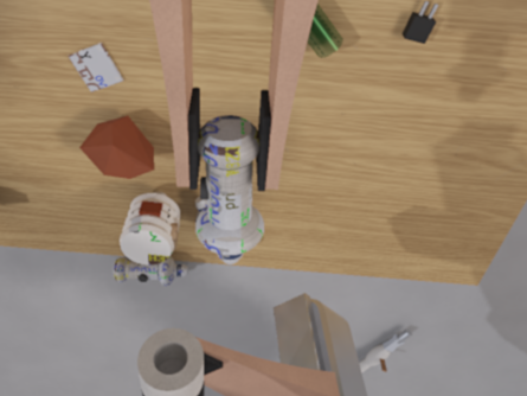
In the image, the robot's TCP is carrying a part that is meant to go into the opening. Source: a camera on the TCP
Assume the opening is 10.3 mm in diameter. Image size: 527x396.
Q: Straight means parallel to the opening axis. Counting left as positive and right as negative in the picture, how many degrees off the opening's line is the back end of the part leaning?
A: 2°
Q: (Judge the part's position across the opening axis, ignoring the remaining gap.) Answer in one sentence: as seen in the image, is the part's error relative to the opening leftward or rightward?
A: Its error is rightward.
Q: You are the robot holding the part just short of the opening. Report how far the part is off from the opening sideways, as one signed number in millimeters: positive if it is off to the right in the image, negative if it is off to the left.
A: +19 mm
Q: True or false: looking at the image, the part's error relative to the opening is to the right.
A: True
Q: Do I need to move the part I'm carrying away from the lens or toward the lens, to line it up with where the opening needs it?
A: I need to move it toward the lens.
